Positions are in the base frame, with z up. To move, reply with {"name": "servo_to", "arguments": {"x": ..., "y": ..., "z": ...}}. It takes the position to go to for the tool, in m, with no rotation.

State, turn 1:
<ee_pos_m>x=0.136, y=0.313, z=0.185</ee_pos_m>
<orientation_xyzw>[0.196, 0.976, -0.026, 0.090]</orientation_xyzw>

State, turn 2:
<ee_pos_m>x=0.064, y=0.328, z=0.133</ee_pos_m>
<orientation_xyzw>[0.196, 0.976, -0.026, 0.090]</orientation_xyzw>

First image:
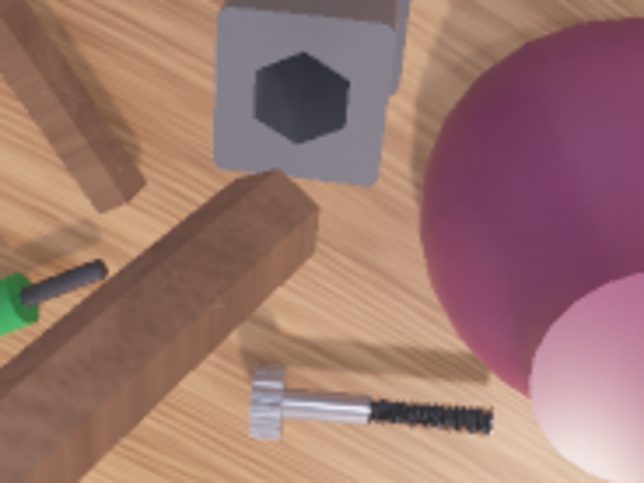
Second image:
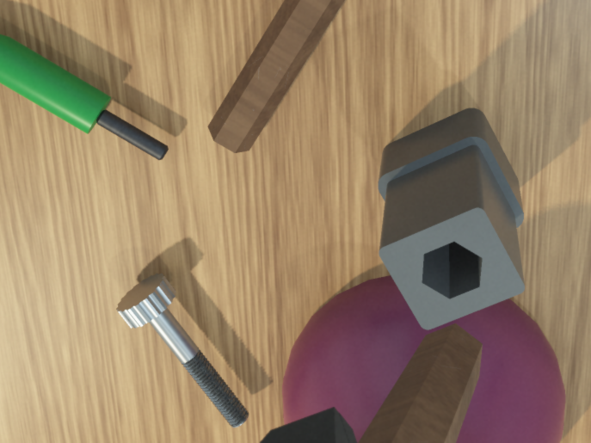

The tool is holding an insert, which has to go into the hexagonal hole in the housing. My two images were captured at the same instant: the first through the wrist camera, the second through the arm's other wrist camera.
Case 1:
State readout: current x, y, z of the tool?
x=0.064, y=0.328, z=0.133
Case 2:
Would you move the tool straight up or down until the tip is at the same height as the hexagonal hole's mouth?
{"name": "servo_to", "arguments": {"x": 0.064, "y": 0.328, "z": 0.105}}
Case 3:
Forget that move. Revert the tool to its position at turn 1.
{"name": "servo_to", "arguments": {"x": 0.136, "y": 0.313, "z": 0.185}}
